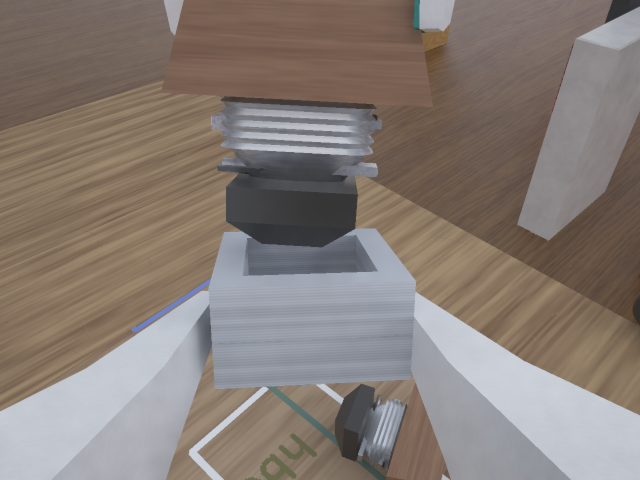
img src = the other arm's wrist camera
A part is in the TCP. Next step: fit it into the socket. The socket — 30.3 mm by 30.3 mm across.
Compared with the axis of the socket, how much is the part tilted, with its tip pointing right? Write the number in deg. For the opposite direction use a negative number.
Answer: -3
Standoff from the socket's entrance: 4.3 mm
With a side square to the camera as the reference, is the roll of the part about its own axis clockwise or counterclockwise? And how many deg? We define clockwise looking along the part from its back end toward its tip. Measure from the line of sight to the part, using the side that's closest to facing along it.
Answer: 4 degrees clockwise
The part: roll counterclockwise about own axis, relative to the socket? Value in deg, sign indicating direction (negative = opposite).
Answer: -7
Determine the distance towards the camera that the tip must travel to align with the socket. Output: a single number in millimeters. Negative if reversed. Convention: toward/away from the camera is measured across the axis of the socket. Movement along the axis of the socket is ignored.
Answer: -0.2
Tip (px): (294, 236)
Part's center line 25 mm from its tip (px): (298, 134)
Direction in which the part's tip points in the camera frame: [-0.05, 0.95, 0.31]
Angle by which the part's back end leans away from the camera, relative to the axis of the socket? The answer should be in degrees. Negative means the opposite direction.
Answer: -1
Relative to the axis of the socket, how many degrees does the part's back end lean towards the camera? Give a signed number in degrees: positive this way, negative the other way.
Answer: 1
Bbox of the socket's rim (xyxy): [242, 235, 378, 275]
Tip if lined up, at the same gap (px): (306, 236)
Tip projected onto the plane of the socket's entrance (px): (294, 253)
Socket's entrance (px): (306, 253)
